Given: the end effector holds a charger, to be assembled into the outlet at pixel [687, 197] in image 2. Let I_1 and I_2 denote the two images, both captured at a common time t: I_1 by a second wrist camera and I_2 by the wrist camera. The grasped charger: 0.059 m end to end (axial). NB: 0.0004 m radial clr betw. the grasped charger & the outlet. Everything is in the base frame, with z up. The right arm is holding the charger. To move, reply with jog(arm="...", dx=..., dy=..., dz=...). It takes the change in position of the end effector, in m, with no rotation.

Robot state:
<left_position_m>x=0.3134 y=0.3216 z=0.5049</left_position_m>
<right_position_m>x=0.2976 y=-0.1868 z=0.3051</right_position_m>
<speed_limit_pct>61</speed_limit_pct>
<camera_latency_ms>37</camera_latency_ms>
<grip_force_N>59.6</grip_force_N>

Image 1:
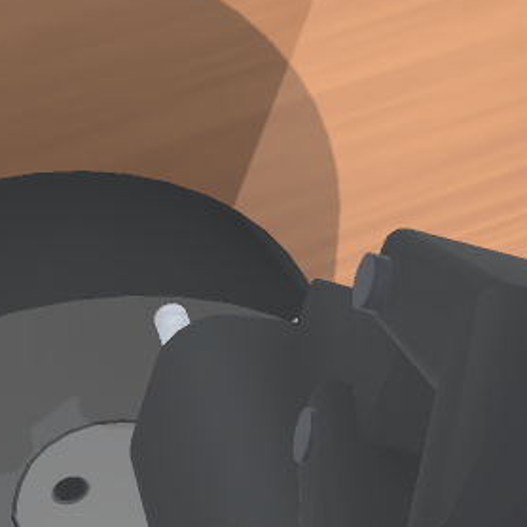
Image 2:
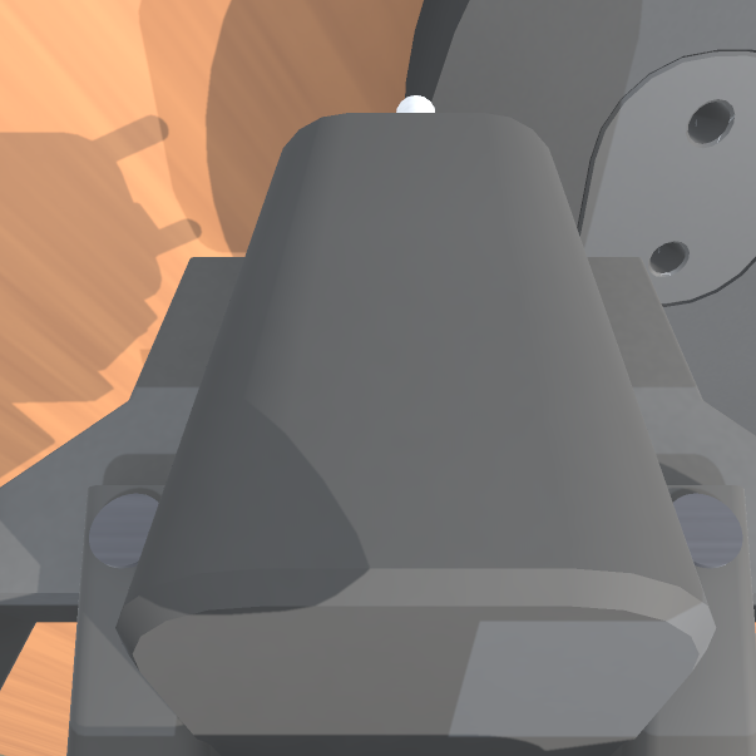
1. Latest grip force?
59.6 N
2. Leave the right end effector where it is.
jog(arm="right", dx=0.0000, dy=0.0000, dz=0.0000)
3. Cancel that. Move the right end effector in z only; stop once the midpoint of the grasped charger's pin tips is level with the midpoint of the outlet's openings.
jog(arm="right", dx=0.0000, dy=0.0000, dz=-0.0053)
